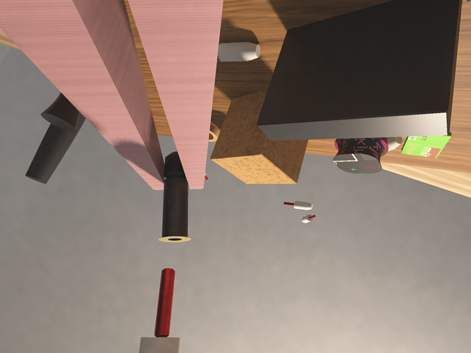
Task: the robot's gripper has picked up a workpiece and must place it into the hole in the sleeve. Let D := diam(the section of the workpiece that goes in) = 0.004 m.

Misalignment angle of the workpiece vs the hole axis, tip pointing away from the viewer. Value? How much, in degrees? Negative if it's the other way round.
6
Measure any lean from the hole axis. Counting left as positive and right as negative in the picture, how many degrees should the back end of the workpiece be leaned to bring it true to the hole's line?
-4°
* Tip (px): (168, 269)
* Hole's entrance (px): (174, 239)
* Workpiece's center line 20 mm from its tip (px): (160, 345)
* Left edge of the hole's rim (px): (167, 239)
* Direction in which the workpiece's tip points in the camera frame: [0.01, -0.89, 0.46]
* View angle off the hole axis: 80°
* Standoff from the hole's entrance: 8.8 mm
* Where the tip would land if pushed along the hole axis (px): (169, 239)
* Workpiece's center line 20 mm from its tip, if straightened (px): (166, 345)
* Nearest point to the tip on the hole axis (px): (174, 268)
